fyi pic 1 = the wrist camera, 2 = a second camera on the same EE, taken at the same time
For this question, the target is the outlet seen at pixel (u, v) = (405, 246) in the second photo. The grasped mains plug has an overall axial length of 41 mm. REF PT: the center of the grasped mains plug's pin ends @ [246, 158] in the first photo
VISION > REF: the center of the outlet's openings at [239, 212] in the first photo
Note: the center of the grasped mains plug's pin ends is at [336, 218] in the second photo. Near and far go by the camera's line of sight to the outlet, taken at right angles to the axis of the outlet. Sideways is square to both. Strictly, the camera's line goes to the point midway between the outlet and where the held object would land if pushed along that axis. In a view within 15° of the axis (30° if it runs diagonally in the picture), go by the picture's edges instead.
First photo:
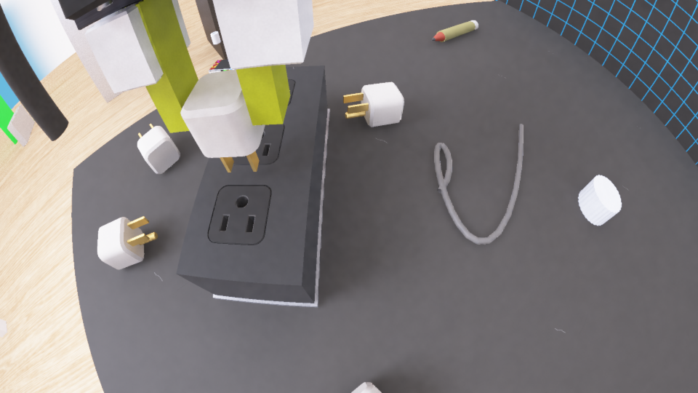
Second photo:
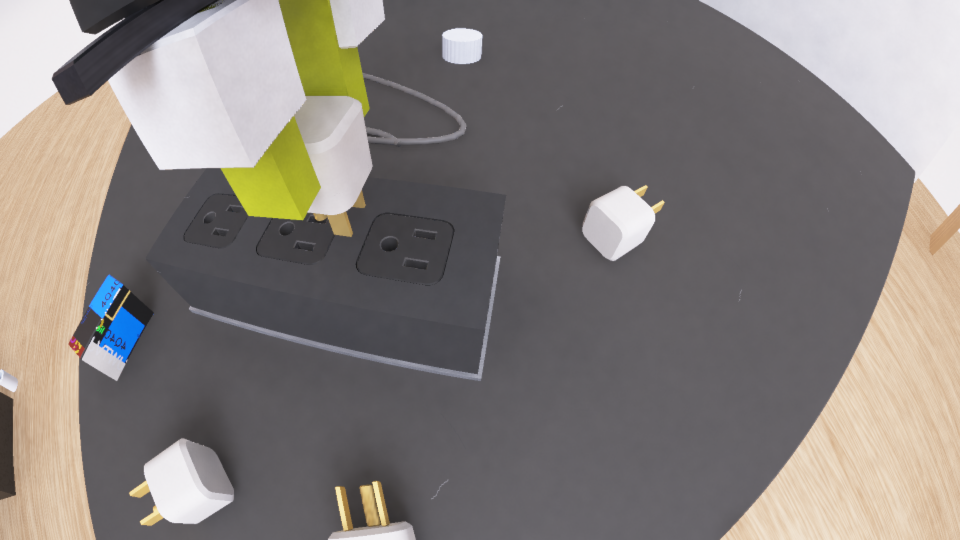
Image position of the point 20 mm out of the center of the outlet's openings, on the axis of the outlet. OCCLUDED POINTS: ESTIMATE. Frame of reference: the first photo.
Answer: [222, 188]
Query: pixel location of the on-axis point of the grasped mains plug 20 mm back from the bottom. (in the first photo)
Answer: [232, 128]
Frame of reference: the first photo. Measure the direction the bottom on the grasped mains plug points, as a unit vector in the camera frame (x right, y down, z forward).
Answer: [0.00, 0.52, 0.85]
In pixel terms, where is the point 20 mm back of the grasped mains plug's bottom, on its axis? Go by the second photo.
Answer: [322, 174]
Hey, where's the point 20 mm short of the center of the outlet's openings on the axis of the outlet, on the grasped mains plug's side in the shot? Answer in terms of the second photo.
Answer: [399, 205]
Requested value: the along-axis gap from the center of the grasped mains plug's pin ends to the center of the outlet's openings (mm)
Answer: 8.7 mm
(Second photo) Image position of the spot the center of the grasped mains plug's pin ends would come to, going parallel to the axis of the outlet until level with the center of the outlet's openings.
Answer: [342, 234]
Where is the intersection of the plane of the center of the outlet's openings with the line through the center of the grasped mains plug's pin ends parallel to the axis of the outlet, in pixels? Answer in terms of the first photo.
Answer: [251, 169]
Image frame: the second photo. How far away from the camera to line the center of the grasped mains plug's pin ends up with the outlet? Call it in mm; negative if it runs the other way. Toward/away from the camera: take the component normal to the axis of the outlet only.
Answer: -13.0
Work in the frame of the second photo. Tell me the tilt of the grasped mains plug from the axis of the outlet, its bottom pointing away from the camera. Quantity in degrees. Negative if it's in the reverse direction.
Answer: 0
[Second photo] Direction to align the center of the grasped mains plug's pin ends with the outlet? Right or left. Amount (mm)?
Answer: Right, 20.4 mm
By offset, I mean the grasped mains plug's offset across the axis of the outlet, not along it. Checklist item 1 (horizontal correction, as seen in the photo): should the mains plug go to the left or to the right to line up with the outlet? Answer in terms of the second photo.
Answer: Right
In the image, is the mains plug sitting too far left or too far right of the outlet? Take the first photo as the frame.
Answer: Right
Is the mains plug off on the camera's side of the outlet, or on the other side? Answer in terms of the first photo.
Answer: the other side
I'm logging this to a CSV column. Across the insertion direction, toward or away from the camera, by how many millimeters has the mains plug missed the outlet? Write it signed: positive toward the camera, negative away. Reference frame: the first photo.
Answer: -18.9
